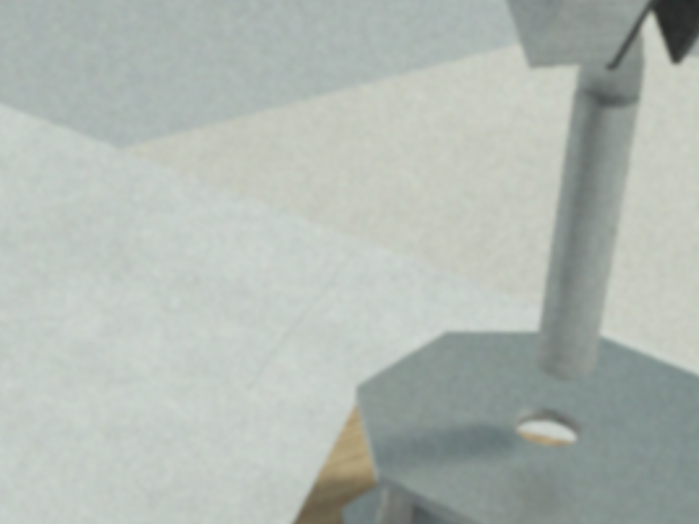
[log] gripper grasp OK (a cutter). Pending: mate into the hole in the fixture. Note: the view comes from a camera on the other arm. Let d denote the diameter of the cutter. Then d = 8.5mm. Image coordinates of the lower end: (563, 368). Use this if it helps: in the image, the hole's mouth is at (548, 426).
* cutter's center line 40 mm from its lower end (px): (606, 100)
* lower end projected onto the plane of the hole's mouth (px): (550, 429)
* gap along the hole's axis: 10.5 mm
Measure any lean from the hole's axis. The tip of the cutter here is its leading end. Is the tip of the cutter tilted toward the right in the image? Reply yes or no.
yes
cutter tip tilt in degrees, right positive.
2
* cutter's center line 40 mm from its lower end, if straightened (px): (617, 100)
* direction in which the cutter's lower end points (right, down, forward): [0.02, 0.79, 0.61]
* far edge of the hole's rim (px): (551, 411)
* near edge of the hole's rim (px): (545, 441)
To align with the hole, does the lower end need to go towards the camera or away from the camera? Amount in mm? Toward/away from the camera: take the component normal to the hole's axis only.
away, 0.8 mm
